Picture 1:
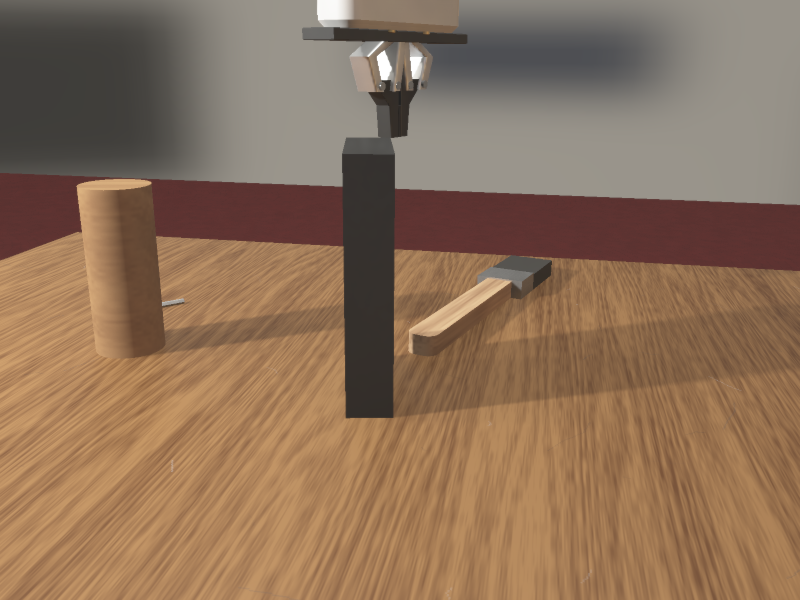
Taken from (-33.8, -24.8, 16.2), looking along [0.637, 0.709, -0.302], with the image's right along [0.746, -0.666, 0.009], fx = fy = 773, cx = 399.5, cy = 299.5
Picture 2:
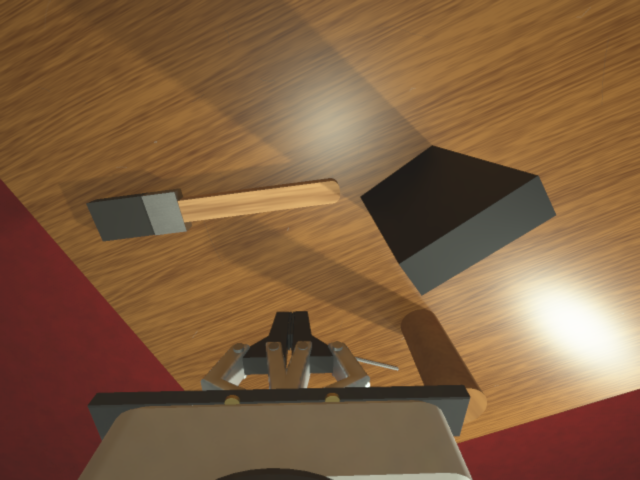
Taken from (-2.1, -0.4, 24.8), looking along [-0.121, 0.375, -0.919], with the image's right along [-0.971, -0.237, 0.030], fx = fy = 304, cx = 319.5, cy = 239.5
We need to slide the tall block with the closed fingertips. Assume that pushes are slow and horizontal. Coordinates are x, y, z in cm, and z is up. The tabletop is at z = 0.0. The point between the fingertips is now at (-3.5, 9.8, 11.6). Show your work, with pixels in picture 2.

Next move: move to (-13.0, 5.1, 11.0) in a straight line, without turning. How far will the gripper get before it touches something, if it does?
Path of the gripper's tip: (292, 318) to (488, 272)
Height above the table: 11.6 cm to 11.0 cm
After 5.8 cm, a finger hits the tall block at (422, 295).
Answer: About 5.8 cm
